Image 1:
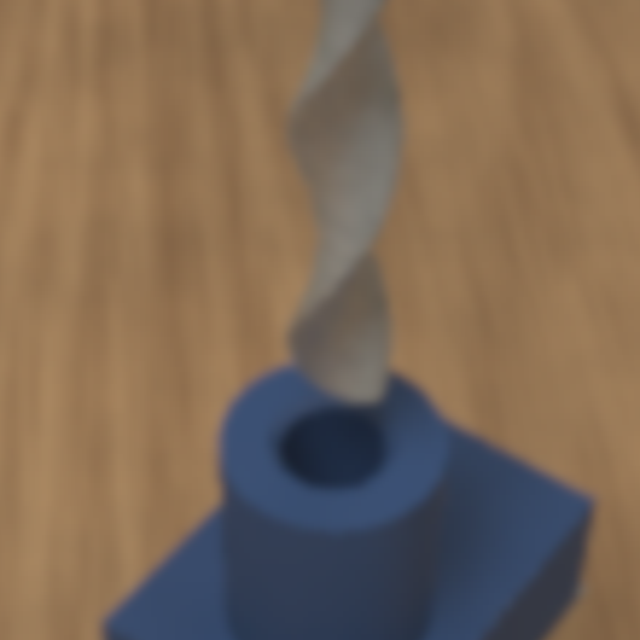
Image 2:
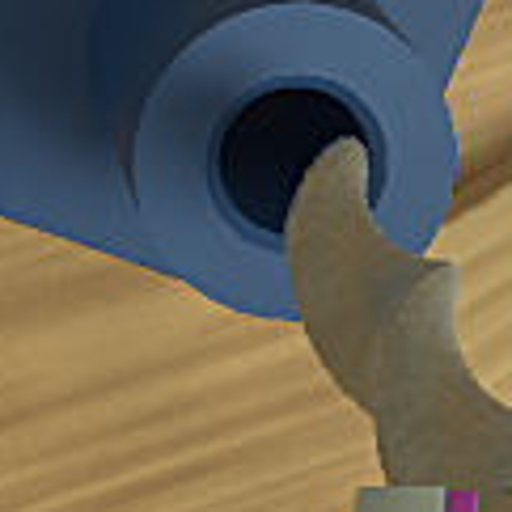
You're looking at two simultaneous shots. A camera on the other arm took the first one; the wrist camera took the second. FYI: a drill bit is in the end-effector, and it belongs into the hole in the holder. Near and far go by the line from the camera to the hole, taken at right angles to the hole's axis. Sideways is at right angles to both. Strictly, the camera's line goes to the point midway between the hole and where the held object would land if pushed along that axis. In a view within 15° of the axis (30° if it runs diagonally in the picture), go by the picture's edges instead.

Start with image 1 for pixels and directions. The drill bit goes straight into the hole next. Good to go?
Yes. It's lined up and straight, so slide it straight in.
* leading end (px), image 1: (337, 375)
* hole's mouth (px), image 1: (333, 440)
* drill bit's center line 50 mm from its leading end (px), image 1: (346, 37)
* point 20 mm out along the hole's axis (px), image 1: (336, 326)
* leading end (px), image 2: (325, 206)
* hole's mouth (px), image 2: (297, 166)
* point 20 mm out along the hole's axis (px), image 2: (343, 242)
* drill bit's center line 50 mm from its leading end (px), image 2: (468, 446)
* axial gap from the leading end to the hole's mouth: 12.0 mm
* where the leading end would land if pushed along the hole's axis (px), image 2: (299, 162)
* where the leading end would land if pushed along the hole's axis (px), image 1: (335, 442)
